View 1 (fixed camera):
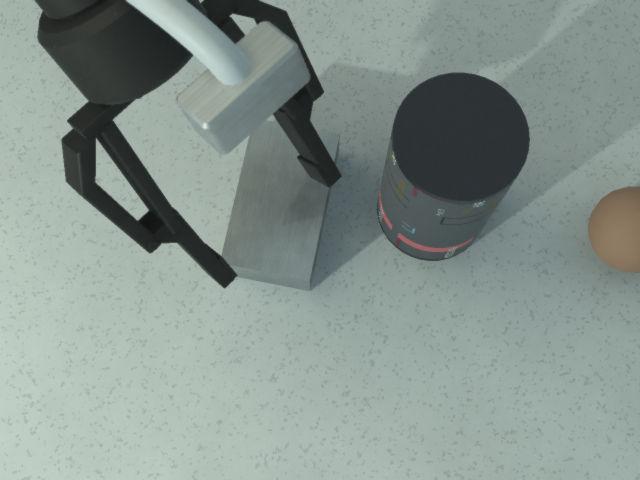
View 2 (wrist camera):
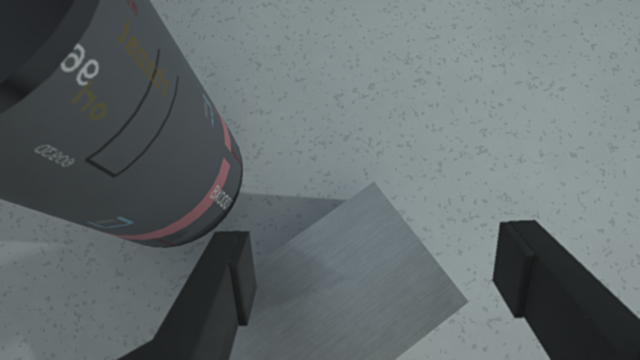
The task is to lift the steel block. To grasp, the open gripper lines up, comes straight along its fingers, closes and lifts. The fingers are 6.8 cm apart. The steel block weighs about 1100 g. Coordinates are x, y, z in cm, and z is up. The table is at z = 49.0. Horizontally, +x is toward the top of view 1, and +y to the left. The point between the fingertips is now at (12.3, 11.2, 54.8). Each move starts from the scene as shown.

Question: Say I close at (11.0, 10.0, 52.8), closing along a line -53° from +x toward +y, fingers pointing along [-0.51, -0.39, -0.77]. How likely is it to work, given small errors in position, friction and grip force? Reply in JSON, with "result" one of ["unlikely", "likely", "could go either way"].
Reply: {"result": "unlikely"}

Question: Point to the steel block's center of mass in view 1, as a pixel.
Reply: (281, 204)

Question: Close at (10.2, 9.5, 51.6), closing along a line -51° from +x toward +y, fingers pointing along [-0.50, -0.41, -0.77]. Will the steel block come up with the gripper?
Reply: No.

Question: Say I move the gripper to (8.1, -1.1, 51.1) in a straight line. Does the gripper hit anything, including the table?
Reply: Yes
